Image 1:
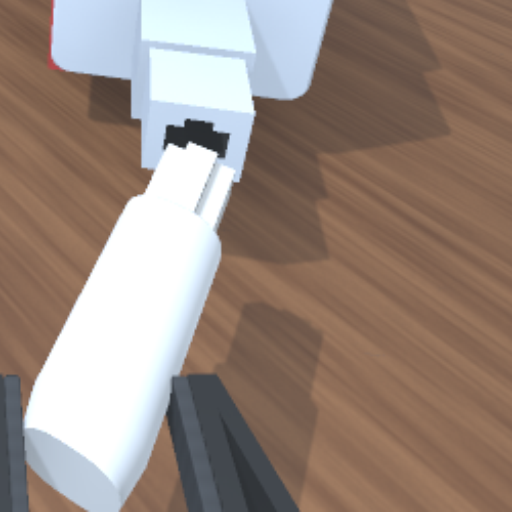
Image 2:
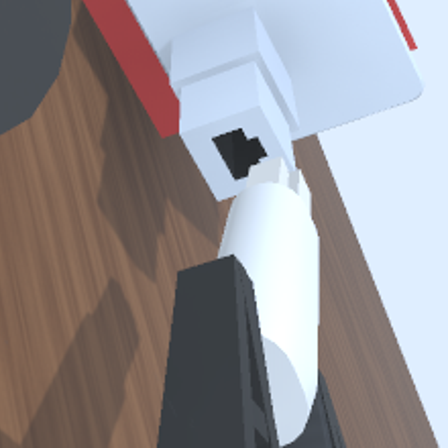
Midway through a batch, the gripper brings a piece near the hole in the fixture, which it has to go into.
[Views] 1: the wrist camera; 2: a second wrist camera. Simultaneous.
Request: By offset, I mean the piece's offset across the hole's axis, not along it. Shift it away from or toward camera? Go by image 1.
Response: Away
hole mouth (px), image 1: x=195, y=141
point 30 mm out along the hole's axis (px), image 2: x=246, y=274

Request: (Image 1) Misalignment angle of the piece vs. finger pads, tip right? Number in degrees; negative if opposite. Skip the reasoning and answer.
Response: 32
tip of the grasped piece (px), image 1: x=199, y=168
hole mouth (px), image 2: x=238, y=154
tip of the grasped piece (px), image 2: x=278, y=189
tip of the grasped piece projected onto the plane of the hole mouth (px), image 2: x=271, y=137
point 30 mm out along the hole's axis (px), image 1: x=208, y=277
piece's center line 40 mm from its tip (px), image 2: x=262, y=314
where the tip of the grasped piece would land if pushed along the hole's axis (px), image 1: x=193, y=109
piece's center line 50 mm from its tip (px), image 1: x=85, y=432

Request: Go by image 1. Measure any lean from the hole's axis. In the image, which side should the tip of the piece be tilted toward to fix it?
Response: Left

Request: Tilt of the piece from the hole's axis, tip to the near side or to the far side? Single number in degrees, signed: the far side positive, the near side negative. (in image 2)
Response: 19

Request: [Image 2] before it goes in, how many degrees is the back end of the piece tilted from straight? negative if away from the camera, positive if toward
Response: +19°
